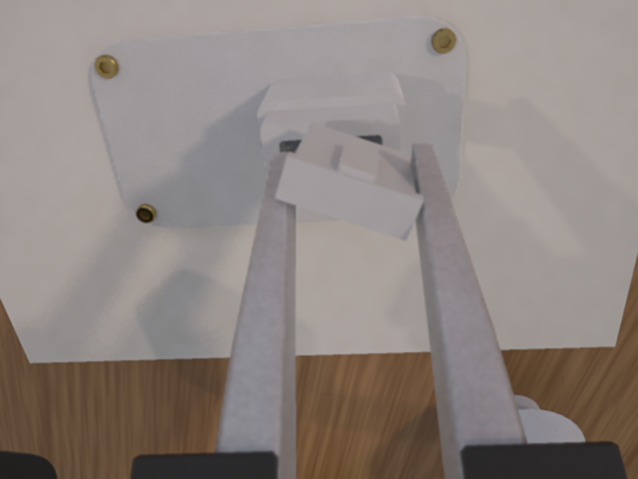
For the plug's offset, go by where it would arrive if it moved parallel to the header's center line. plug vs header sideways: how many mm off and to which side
5 mm, right

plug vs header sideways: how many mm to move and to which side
5 mm, left

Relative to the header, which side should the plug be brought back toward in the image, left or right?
Left

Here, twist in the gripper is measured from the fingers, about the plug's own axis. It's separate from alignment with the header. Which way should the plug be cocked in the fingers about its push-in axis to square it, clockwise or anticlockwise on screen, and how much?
anticlockwise, 21°

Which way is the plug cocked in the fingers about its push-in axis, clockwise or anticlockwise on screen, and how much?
clockwise, 21°

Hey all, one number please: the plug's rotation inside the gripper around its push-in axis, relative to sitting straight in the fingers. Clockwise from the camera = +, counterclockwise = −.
21°

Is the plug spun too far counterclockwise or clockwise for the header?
Clockwise

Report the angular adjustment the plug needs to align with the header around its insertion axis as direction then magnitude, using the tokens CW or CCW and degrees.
CCW 21

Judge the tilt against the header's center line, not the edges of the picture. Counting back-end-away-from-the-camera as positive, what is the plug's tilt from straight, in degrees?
-3 degrees

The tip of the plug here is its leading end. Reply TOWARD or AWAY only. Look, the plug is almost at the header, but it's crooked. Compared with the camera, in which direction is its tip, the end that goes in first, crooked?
AWAY

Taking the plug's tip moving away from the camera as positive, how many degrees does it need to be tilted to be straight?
-3°

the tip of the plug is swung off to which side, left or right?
right

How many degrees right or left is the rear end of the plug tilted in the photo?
4° left.

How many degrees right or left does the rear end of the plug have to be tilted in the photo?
4° right.

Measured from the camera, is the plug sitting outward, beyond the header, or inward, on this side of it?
Inward

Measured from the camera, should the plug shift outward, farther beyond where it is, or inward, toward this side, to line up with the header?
Outward
